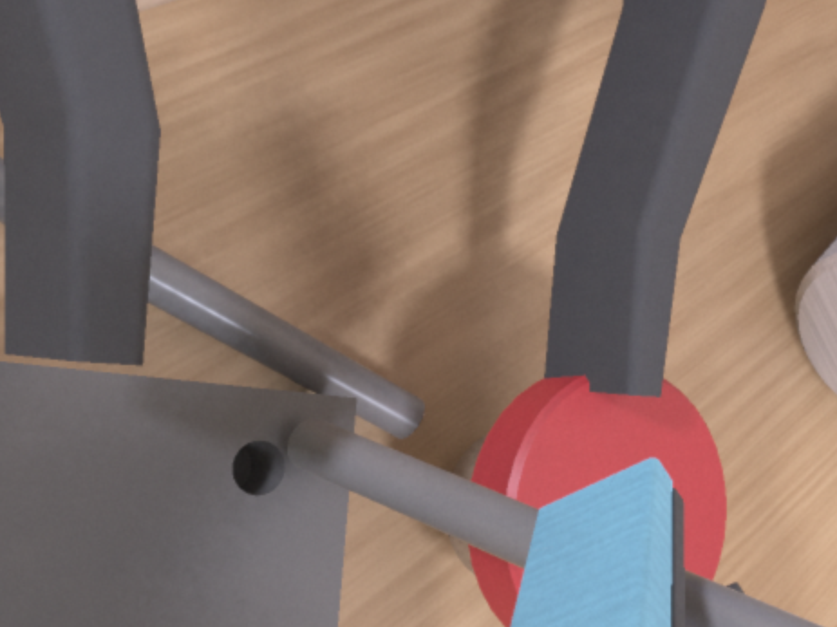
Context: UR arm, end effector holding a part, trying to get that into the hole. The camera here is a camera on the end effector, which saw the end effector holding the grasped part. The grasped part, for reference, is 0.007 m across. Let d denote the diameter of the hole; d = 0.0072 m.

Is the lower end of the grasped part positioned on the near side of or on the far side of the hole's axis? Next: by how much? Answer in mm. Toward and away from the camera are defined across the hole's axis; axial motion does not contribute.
6 mm to the far side

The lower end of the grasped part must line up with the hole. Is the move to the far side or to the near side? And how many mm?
6 mm to the near side

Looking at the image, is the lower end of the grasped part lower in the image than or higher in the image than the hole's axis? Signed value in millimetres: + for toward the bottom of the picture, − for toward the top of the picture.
-4

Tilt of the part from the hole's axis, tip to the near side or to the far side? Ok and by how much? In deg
16° to the near side

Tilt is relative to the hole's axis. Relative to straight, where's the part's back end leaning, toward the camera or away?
It's leaning away from the camera.

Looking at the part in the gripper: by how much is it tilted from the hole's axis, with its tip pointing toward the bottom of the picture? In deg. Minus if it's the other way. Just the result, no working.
-16

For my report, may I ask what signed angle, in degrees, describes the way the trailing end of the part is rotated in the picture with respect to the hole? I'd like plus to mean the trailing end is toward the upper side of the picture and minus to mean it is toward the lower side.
-16°

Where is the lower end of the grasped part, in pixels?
[308, 442]

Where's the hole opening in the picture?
[258, 467]

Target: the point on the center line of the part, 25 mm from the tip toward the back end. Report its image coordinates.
[444, 501]

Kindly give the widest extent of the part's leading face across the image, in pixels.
53

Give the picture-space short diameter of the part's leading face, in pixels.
38

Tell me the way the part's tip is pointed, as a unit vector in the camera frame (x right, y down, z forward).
[-0.82, -0.25, 0.51]

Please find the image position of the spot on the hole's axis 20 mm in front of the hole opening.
[334, 471]

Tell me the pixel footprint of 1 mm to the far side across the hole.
7.4

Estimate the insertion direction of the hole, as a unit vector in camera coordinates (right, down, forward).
[-0.70, 0.04, 0.72]

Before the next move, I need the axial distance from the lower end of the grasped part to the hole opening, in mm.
1

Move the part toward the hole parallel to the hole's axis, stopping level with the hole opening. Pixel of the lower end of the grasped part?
[303, 442]

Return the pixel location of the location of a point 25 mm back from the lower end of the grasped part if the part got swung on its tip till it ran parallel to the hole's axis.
[409, 444]
